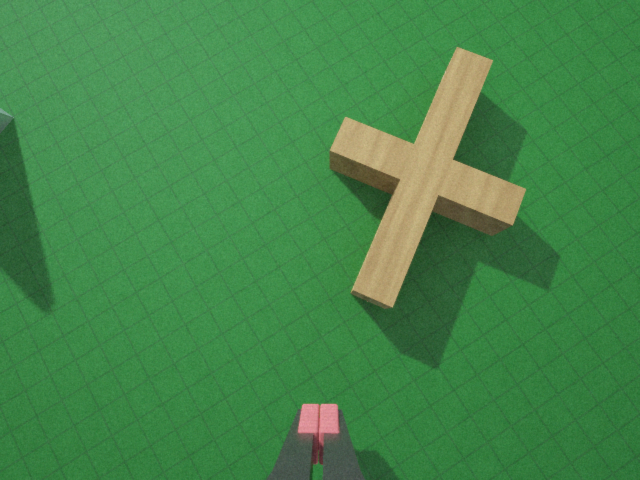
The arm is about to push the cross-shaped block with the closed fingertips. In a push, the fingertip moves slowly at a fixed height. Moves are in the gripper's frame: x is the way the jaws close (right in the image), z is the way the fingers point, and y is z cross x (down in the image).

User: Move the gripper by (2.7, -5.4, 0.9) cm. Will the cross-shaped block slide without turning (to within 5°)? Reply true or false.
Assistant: true

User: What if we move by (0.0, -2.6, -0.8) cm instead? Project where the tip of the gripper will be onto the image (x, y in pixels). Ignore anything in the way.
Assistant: (319, 345)

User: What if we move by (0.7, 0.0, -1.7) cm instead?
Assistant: (343, 441)
